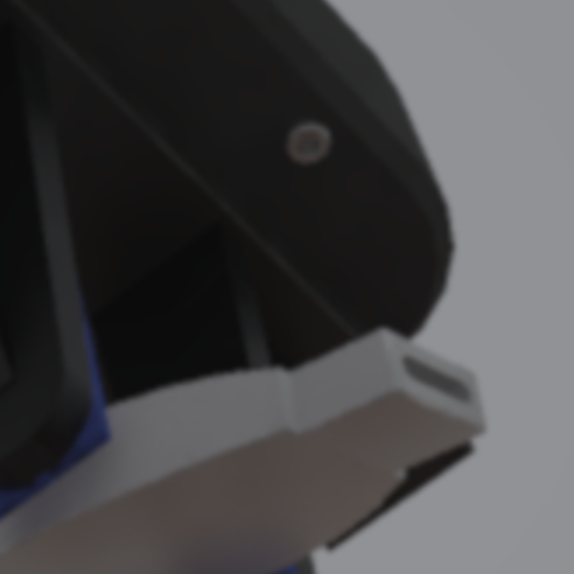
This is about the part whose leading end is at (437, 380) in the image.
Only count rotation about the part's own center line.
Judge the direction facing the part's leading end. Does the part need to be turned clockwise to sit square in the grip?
Yes

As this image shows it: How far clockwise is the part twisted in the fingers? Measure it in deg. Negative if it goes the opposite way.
-20

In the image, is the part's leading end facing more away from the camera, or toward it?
Toward

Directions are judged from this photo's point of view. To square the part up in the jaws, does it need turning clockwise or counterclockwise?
Clockwise
